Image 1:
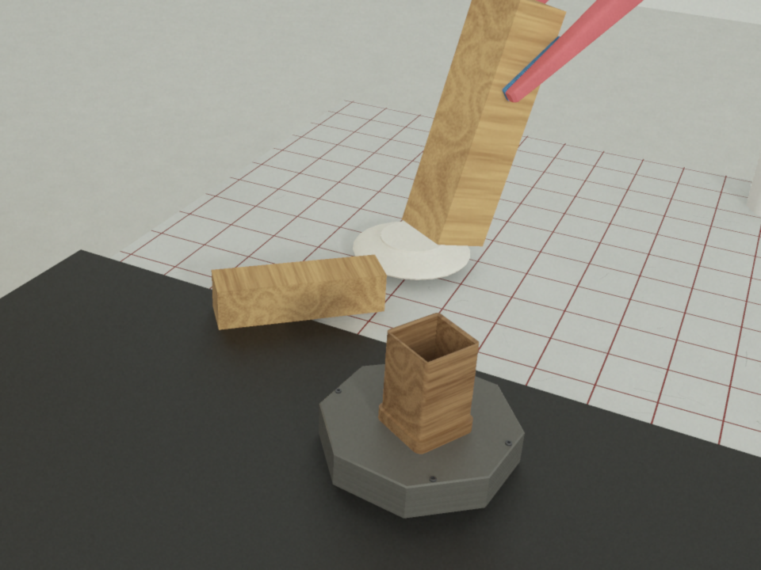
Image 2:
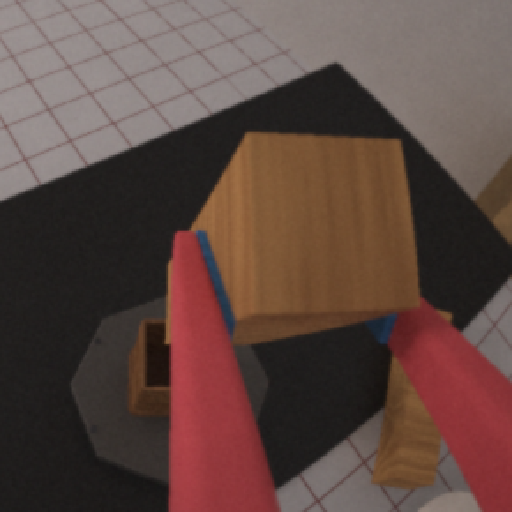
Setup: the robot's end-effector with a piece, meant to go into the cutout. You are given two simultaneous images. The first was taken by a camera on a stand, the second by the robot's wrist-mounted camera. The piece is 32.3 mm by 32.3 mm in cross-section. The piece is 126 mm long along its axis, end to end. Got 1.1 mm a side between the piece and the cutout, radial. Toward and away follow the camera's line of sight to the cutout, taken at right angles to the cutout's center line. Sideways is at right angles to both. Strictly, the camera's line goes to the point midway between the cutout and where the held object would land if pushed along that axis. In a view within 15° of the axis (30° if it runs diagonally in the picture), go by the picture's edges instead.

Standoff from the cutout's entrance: 66.3 mm
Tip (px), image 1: (442, 232)
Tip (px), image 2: (206, 305)
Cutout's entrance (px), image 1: (433, 336)
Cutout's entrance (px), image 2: (179, 353)
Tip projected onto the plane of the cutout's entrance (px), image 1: (432, 336)
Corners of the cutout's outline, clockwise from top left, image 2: (145, 322), (210, 322), (213, 384), (145, 385)
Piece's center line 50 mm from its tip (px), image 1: (471, 144)
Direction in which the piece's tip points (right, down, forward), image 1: [-0.28, 0.89, 0.36]
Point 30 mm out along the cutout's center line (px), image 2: (189, 334)
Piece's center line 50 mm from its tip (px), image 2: (236, 286)
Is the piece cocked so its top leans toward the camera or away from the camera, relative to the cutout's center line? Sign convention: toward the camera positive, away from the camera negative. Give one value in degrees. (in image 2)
+14.6
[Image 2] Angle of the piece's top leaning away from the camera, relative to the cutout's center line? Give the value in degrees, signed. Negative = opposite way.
-14.6
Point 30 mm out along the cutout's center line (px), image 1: (437, 291)
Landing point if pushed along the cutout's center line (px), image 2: (180, 353)
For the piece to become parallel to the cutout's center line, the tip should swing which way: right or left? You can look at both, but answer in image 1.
Right
